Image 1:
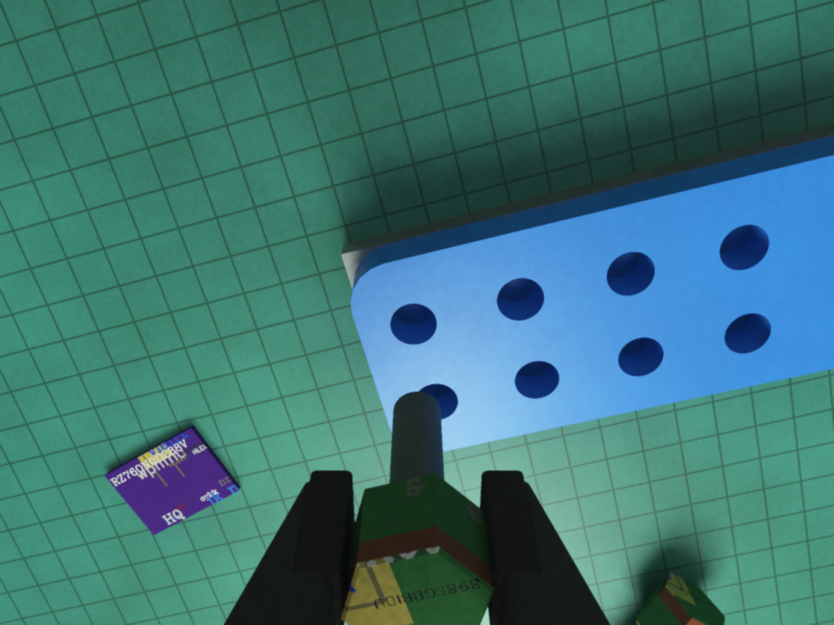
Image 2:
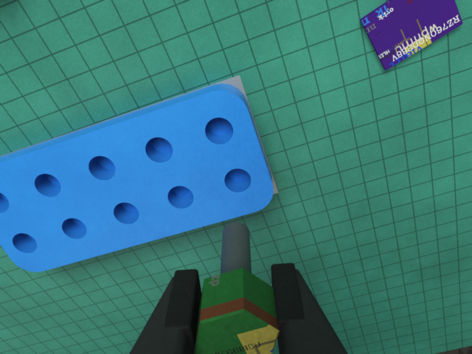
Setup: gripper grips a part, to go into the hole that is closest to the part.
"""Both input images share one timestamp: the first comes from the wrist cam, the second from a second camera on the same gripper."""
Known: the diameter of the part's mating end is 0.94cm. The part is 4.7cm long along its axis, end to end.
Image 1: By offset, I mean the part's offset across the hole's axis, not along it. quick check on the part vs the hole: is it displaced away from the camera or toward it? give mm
toward the camera, 1 mm
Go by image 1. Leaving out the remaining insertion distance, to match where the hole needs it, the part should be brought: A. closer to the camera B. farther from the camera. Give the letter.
B
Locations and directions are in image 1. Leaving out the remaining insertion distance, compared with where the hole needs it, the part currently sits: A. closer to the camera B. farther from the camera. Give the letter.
A
